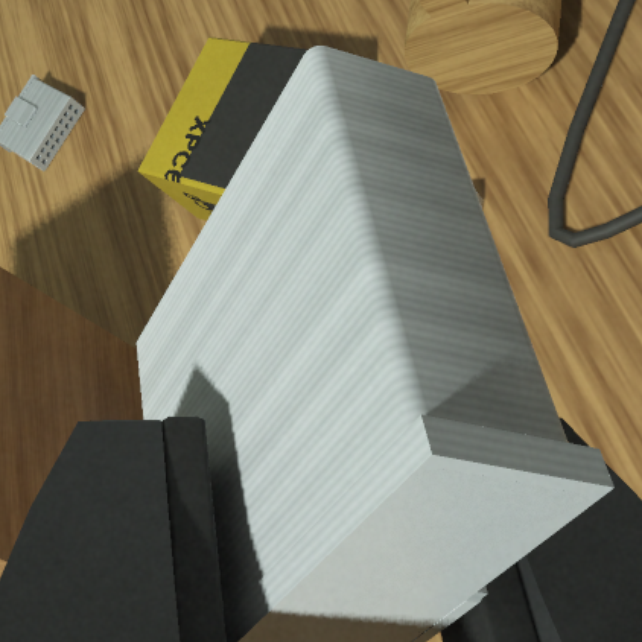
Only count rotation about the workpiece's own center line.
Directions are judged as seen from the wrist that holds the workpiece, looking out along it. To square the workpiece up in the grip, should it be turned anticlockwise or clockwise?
anticlockwise
